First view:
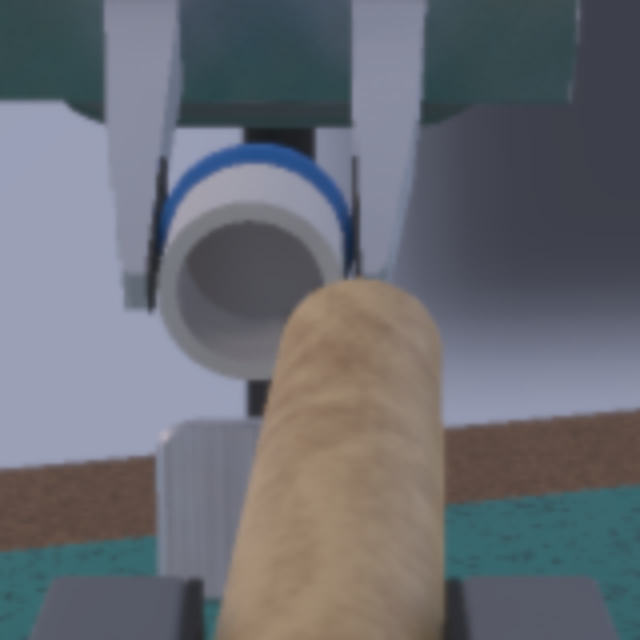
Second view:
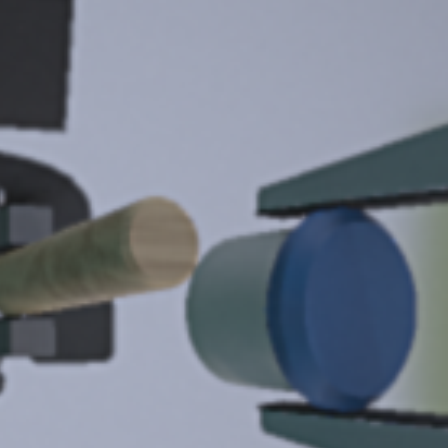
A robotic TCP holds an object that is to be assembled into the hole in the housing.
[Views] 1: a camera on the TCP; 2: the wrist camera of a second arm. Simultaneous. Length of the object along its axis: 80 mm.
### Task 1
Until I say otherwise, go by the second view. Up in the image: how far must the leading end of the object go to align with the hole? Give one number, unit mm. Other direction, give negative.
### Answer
-12
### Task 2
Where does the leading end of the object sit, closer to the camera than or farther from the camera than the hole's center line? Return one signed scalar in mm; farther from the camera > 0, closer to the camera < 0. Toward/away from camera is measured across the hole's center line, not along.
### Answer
3
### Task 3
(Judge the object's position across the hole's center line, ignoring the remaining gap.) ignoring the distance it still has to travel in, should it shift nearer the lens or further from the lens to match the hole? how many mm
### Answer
nearer the lens, 3 mm
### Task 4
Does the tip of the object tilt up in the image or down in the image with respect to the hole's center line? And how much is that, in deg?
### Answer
Up, 3°
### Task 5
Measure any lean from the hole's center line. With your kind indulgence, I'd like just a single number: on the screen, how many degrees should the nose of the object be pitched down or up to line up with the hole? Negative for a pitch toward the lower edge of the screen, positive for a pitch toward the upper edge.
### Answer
-3°
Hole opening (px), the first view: [250, 292]
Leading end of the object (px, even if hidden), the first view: [361, 352]
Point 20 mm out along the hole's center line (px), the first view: [243, 350]
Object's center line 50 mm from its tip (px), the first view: [338, 566]
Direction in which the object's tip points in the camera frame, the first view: [0.05, -0.39, 0.92]
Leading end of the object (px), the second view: [164, 241]
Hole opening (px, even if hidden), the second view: [246, 311]
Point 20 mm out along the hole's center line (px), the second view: [173, 312]
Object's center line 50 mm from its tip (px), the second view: [52, 273]
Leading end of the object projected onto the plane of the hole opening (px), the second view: [250, 226]
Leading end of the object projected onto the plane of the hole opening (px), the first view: [357, 281]
